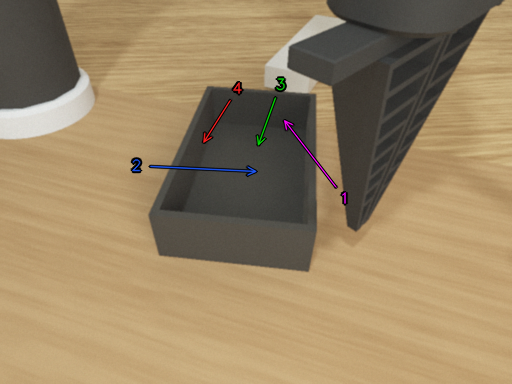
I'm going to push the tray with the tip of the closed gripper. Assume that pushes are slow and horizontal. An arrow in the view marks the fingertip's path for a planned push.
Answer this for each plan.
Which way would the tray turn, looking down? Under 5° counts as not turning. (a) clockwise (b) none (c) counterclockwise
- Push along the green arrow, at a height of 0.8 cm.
b
